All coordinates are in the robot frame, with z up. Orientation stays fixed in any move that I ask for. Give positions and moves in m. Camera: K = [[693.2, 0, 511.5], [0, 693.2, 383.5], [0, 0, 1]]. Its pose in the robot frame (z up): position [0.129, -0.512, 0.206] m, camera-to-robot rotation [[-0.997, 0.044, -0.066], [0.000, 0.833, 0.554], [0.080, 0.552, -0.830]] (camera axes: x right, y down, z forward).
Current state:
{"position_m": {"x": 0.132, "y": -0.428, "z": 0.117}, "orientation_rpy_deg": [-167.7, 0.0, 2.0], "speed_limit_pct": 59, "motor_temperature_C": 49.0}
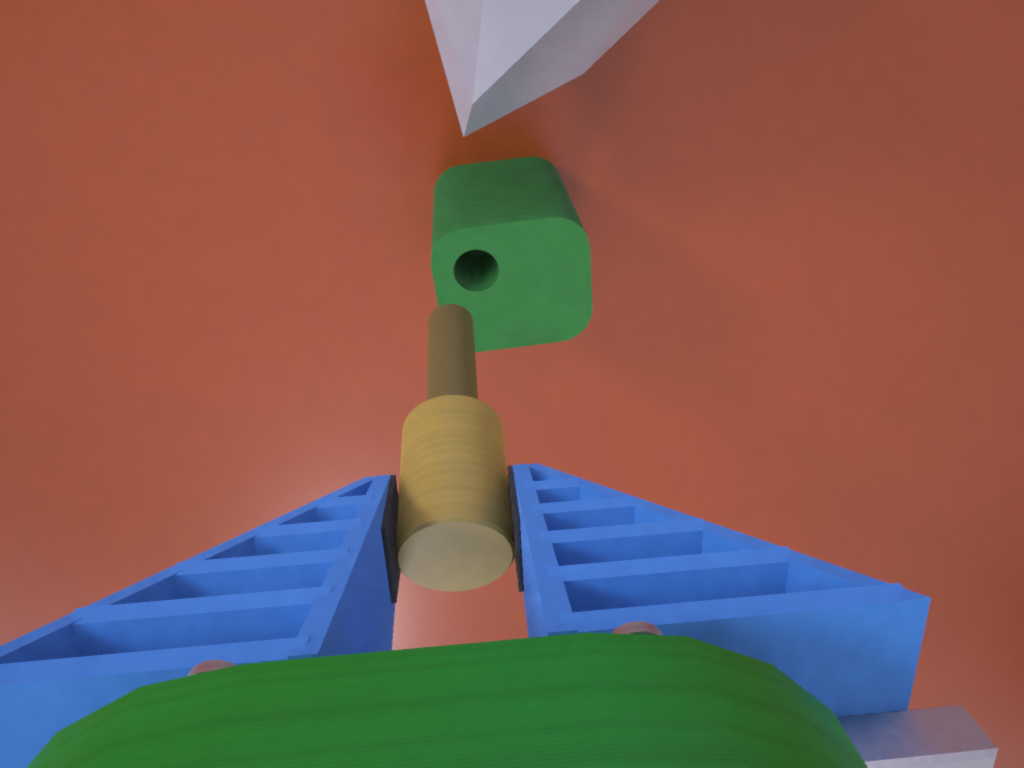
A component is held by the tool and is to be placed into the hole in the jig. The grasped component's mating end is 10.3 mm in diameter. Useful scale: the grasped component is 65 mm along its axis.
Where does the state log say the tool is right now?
{"x": 0.132, "y": -0.428, "z": 0.117}
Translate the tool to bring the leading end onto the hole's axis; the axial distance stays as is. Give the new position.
{"x": 0.125, "y": -0.434, "z": 0.117}
